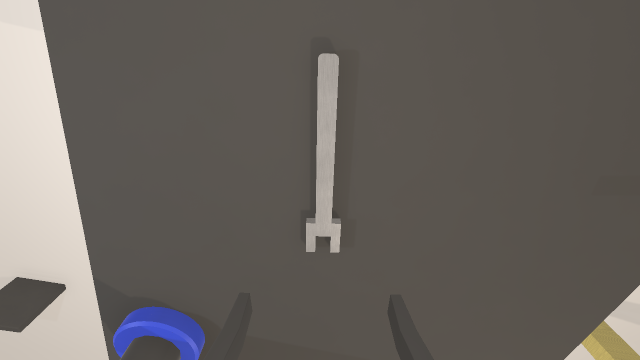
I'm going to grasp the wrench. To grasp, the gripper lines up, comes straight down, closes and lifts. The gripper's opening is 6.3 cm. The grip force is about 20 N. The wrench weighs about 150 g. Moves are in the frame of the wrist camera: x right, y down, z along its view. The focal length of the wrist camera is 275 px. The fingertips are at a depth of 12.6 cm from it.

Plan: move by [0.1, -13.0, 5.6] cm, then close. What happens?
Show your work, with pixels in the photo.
Open fingertips: [273, 68] and [369, 69]
Their height above the table: 0.5 cm
Way in: clear.
The fingers overlap it by 0.3 cm from their tips.
Width at the pads: 1.3 cm
Once gripped, the pads press on it head-on.
Weight: about 150 g
Center of mass: [324, 176], 7.9 cm horizontally from the middle of where it's gripped
The pads can hold that.
Answer: It's held firmly, and lifts cleanly.
